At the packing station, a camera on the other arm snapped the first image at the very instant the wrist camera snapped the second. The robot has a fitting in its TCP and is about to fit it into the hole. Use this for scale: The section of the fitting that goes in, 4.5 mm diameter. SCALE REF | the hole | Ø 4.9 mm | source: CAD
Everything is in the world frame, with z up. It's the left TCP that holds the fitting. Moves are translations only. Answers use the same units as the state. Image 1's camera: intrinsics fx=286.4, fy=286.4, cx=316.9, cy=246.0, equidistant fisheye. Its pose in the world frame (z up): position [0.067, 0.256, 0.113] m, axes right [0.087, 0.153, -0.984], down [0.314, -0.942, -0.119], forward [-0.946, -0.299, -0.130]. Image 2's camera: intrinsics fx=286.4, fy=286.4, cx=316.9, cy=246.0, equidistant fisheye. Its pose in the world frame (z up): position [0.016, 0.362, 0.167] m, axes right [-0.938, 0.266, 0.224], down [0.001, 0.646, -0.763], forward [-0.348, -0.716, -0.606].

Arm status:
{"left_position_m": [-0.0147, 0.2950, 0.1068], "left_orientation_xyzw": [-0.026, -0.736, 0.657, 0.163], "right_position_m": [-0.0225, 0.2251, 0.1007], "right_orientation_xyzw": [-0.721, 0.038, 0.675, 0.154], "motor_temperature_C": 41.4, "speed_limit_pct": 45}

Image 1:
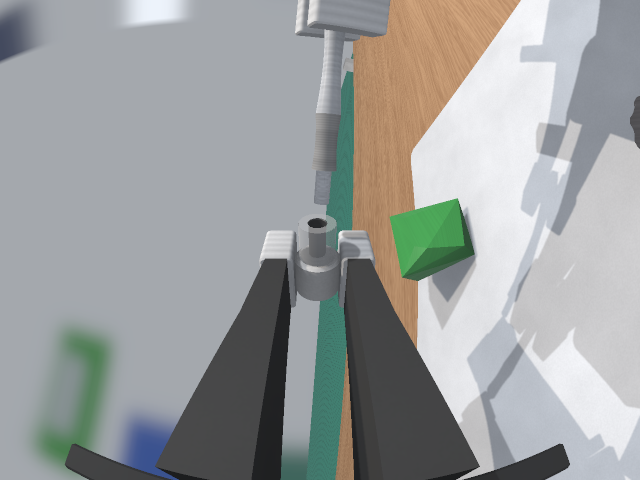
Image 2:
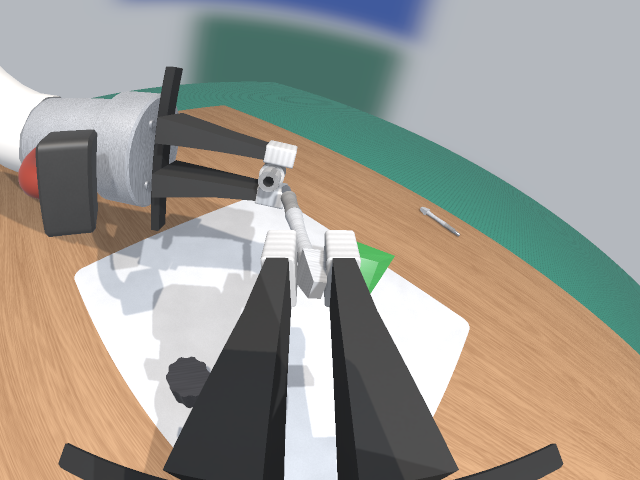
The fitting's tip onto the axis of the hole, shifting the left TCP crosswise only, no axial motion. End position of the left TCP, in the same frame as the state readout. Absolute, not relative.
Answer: [-0.0061, 0.2921, 0.1083]
